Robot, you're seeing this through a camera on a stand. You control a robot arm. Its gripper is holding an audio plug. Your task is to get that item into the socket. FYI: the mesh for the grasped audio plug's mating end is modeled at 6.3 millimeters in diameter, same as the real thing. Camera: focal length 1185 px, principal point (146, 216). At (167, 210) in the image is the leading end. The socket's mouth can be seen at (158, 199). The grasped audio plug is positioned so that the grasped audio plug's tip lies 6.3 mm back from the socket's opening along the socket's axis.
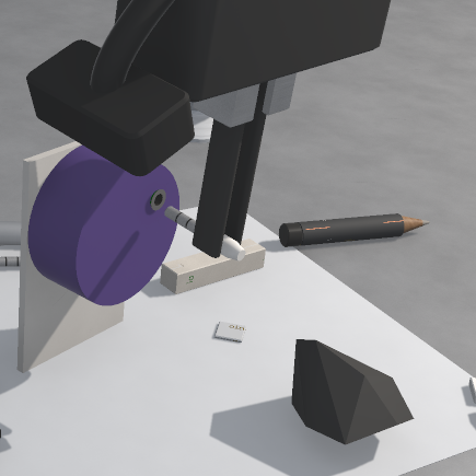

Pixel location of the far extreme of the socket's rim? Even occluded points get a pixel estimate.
(161, 201)

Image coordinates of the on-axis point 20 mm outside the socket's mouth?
(187, 212)

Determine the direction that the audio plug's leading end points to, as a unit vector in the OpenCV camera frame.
[-0.69, -0.43, 0.58]

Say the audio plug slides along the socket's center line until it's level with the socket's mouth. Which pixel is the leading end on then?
(158, 206)

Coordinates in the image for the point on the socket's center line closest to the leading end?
(167, 203)

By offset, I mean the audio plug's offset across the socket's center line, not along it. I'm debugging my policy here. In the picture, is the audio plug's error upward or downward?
Downward

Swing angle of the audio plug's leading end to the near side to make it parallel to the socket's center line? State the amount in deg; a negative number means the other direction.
1

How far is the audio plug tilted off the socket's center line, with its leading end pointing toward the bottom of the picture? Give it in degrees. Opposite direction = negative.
-6

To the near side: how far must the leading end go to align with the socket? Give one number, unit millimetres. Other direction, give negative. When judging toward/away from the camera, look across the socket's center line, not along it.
3

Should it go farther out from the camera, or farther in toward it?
Farther in toward the camera, 3 mm.

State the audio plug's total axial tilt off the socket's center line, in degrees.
6
